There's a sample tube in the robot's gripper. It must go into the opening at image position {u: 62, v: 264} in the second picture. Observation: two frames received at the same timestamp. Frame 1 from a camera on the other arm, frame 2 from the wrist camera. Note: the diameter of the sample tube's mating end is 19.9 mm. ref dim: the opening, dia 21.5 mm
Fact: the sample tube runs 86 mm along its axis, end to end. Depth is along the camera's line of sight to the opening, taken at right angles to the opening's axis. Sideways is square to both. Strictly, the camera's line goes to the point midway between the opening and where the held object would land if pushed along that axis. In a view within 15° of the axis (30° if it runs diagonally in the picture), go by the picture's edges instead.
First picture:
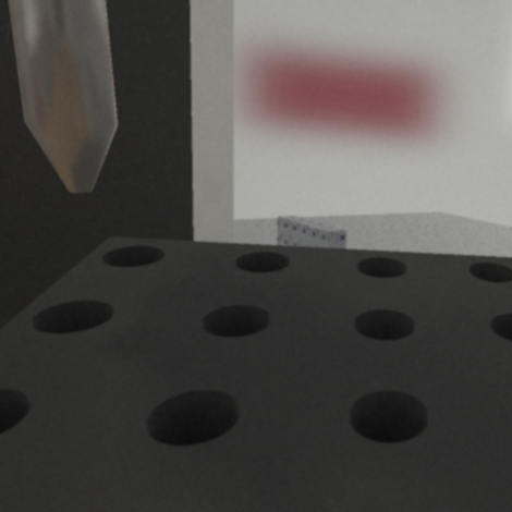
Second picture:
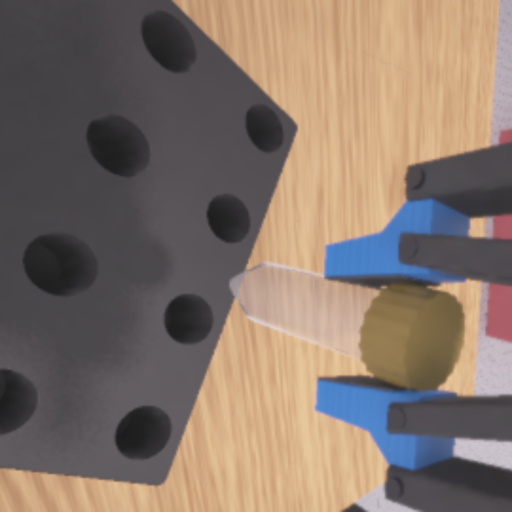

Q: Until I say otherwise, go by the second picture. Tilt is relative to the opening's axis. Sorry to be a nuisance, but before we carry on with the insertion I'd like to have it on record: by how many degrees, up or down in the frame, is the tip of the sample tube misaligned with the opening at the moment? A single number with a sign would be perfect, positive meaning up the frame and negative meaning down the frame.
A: +10°
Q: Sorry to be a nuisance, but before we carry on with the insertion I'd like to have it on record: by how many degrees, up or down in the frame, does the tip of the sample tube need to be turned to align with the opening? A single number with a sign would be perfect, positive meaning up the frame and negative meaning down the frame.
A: -10°
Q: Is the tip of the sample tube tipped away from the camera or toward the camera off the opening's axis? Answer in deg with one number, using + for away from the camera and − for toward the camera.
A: 3
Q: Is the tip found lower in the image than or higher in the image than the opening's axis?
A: lower
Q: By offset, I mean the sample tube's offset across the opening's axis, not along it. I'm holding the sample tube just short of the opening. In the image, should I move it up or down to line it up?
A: up
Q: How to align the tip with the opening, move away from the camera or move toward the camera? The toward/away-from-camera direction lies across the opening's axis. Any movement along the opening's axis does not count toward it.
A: toward
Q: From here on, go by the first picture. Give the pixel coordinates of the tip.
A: [80, 191]
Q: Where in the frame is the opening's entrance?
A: [237, 320]
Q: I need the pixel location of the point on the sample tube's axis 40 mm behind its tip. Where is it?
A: [62, 33]
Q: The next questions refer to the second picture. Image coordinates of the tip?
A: [235, 284]
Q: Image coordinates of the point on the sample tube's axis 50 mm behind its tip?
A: [333, 313]
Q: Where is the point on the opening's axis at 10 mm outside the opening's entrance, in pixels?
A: [73, 263]
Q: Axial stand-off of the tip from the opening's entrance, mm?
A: 44.2 mm
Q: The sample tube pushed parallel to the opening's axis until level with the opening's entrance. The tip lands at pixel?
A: [171, 285]
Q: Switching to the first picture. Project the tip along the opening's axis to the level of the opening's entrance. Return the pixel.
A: [102, 333]
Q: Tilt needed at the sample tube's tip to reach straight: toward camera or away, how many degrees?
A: Away, 10°
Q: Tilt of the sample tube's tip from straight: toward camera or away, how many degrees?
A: Toward, 10°
